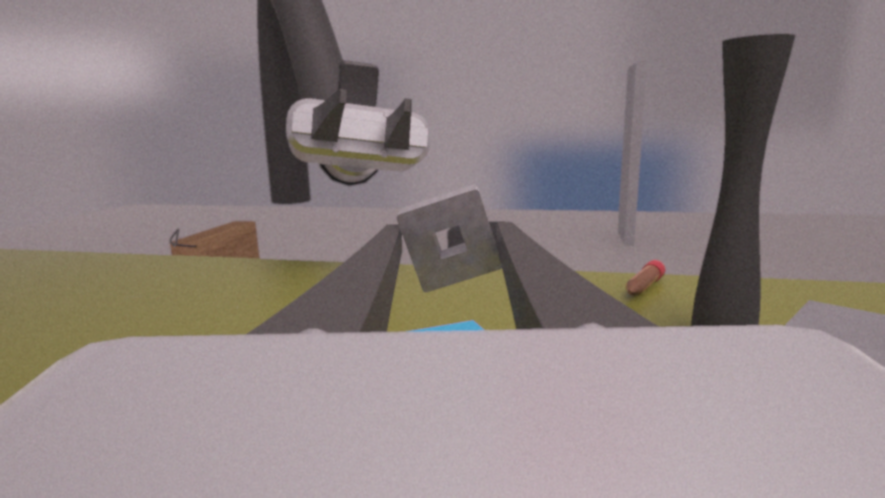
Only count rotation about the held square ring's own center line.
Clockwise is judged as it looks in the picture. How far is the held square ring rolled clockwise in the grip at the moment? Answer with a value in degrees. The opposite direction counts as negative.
-17.2

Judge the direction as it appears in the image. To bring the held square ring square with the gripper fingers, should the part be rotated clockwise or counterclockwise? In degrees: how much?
Clockwise, 17.2°
